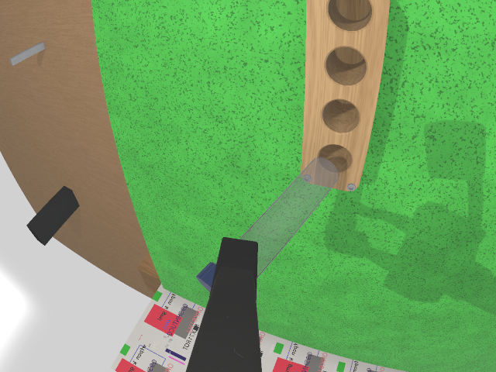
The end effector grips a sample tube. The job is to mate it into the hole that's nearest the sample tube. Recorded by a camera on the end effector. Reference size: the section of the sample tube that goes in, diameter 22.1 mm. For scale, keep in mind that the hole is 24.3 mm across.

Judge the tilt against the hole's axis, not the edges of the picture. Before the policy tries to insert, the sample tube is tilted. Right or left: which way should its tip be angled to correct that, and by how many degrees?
Left, 19.2 degrees
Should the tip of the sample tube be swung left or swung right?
It should be swung left.
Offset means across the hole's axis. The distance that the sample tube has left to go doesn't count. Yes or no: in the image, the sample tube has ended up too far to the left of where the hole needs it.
Yes
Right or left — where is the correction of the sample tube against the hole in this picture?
Right
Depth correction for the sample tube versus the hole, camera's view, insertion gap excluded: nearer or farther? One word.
nearer
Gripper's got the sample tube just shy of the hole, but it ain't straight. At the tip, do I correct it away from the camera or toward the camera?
Away
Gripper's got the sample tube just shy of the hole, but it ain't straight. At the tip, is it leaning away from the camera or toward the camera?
Toward
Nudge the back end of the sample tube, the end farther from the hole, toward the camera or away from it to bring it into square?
Toward the camera
